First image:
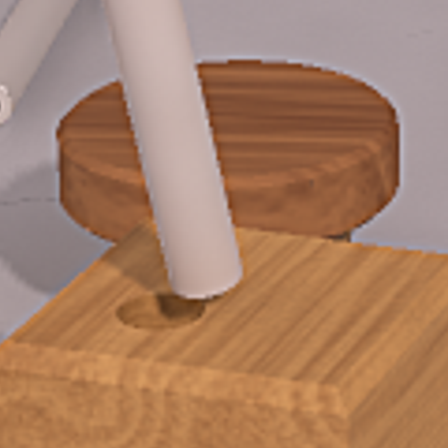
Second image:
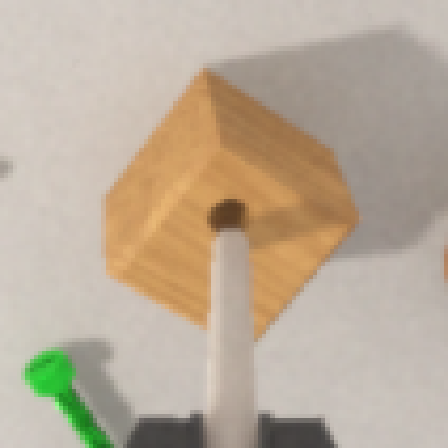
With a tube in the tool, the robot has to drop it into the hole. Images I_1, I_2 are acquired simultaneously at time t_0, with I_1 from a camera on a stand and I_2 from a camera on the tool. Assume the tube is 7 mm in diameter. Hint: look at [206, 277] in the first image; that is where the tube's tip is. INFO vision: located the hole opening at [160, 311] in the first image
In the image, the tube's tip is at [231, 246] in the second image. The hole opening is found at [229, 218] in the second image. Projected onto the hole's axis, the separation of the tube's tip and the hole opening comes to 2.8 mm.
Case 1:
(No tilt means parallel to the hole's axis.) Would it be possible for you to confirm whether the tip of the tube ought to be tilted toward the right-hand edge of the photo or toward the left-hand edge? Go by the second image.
It ought to be tilted toward the left-hand edge.
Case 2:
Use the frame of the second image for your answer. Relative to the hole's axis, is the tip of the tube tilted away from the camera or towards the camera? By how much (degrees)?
11° away
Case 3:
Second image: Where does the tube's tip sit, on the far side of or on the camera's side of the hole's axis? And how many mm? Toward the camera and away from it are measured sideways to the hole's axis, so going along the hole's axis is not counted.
4.6 mm to the far side
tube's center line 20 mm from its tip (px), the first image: [165, 102]
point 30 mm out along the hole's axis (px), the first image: [147, 21]
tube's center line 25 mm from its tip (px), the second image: [231, 295]
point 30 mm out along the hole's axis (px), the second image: [247, 302]
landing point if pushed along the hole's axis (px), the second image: [229, 239]
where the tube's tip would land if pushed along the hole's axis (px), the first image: [208, 304]
